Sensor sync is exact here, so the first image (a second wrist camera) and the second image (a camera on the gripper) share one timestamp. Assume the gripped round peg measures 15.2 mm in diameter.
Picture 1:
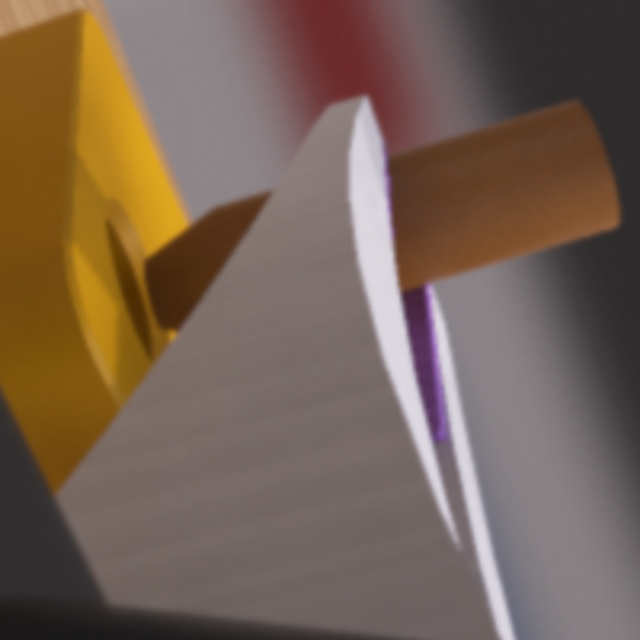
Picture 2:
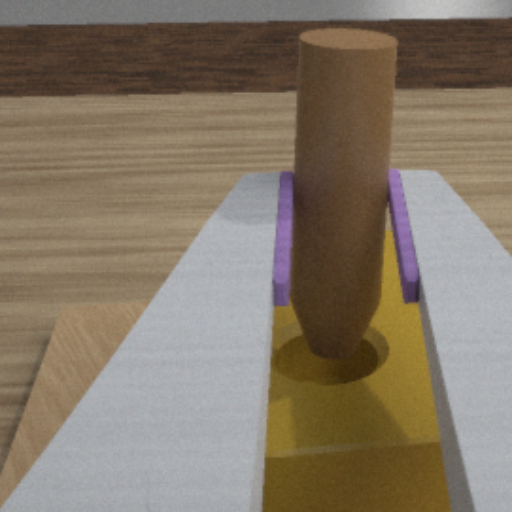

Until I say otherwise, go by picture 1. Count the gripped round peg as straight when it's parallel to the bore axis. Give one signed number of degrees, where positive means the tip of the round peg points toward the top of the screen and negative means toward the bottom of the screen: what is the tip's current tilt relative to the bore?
3

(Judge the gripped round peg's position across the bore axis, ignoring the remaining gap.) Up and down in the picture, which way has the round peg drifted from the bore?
Down

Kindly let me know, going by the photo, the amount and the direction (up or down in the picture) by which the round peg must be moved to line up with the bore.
Up, 1.5 mm

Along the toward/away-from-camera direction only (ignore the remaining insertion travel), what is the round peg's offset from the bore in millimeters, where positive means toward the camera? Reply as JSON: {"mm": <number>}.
{"mm": 0.9}

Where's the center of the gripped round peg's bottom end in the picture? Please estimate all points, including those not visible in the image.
(154, 294)

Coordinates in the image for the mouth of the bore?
(139, 285)

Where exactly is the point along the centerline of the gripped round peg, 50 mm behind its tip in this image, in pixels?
(573, 169)

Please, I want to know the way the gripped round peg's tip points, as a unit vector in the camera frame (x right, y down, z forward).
[-0.96, 0.27, -0.07]

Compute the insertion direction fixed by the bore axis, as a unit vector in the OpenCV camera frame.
[-0.94, 0.33, -0.07]

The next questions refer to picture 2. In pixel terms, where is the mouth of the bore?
(326, 348)

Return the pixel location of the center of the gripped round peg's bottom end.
(332, 345)

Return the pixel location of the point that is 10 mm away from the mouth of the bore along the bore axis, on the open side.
(326, 293)

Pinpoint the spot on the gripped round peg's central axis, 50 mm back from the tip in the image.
(347, 54)

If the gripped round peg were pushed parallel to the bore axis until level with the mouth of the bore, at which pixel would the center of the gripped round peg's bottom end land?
(332, 353)

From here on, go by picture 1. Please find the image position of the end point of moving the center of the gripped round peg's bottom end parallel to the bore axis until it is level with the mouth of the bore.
(142, 299)
